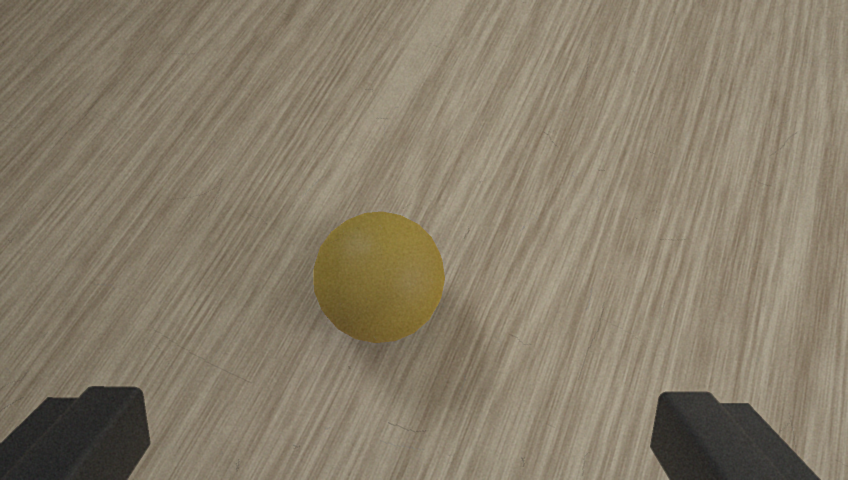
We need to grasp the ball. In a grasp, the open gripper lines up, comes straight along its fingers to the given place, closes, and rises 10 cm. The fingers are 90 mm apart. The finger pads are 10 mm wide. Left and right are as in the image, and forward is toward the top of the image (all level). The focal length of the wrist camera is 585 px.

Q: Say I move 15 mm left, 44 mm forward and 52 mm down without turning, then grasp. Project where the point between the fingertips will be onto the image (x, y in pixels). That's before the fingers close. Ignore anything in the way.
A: [354, 293]

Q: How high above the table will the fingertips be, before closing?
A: 17 mm

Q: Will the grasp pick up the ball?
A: Yes.
